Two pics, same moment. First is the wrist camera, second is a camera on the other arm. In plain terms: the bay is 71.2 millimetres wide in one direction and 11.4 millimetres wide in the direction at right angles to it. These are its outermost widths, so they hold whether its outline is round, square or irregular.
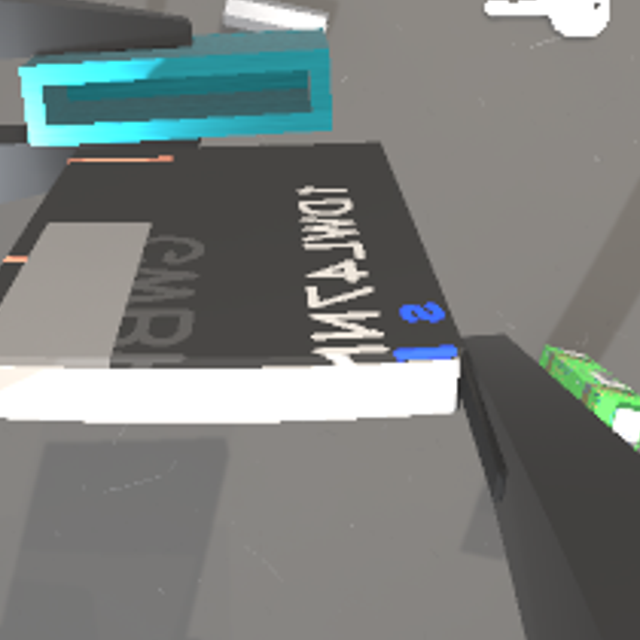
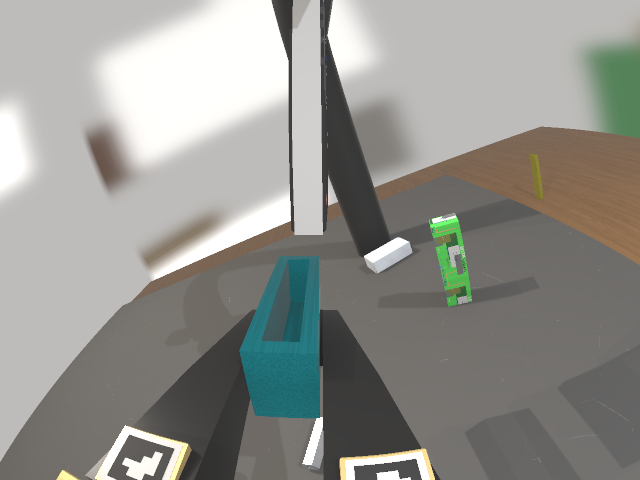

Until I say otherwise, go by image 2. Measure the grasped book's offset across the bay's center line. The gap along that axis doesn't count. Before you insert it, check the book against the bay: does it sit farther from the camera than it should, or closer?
Farther

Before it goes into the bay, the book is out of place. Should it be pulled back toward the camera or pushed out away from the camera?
Pulled back

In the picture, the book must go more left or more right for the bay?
More left

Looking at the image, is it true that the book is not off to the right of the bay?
No
